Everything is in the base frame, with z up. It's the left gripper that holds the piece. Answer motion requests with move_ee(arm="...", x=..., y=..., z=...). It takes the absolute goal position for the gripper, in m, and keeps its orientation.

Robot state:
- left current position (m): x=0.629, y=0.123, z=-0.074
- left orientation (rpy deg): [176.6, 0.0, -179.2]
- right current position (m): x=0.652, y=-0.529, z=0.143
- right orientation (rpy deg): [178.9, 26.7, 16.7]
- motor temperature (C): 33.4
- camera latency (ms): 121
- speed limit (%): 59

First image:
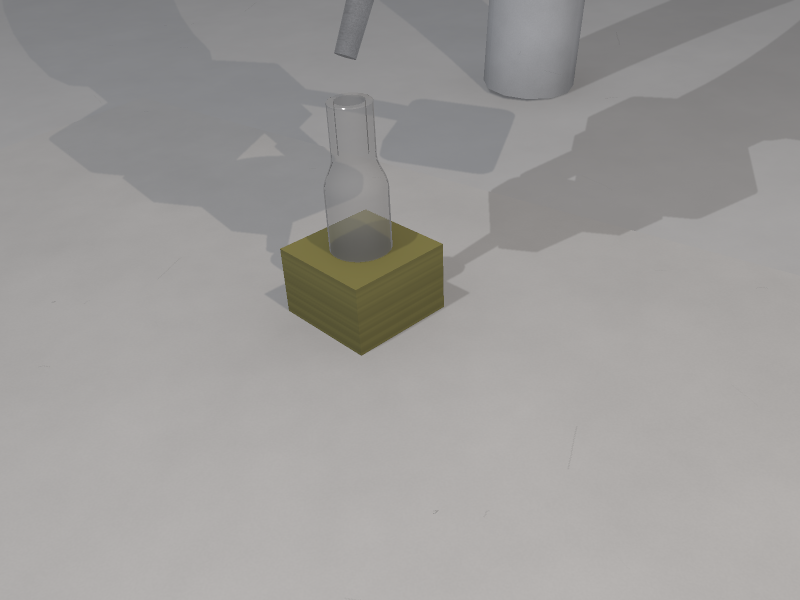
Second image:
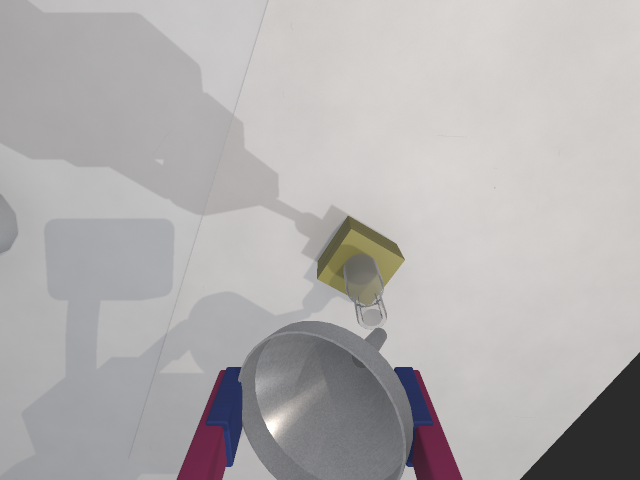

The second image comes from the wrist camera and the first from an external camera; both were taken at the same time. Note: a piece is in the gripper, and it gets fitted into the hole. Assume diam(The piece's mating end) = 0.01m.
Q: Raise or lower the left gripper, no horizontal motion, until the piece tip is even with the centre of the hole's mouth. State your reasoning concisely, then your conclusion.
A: Now at x=0.629, y=0.123, z=-0.074
Move by x=0.000, y=0.000, z=-0.016
x: 0.629 + 0.000 = 0.629
y: 0.123 + 0.000 = 0.123
z: -0.074 - 0.016 = -0.090
Answer: move_ee(arm="left", x=0.629, y=0.123, z=-0.090)
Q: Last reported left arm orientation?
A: [176.6, 0.0, -179.2]
